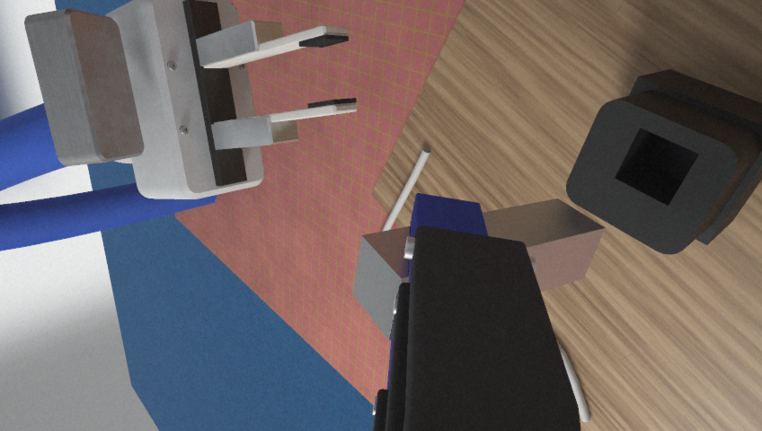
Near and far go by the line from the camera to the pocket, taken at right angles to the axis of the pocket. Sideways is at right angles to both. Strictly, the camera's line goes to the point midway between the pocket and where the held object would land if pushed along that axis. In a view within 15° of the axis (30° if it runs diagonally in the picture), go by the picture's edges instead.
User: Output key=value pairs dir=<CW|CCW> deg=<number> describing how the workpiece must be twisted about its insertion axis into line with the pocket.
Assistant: dir=CW deg=5
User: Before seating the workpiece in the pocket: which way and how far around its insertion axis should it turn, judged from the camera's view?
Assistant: clockwise 5°
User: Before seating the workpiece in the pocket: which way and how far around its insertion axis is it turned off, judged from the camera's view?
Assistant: counterclockwise 5°
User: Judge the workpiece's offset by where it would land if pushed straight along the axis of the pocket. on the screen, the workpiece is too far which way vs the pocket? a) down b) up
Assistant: a
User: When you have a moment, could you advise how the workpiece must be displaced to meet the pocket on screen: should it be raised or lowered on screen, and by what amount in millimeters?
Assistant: Raised, 7.8 mm
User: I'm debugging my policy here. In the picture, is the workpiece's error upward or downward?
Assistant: Downward
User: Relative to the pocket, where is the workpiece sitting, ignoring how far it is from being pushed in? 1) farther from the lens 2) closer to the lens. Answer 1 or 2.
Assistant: 1
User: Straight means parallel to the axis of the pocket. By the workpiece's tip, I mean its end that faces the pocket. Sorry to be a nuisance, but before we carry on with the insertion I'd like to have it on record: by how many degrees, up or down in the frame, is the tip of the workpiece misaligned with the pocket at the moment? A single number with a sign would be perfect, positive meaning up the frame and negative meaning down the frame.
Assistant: -11°
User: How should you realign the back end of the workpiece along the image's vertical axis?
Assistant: Tilt it down
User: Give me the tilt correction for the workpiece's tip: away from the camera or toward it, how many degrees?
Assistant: Away from the camera, 6°
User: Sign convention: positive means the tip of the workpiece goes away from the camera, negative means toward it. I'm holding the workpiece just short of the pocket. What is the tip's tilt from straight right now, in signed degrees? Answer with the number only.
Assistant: -6
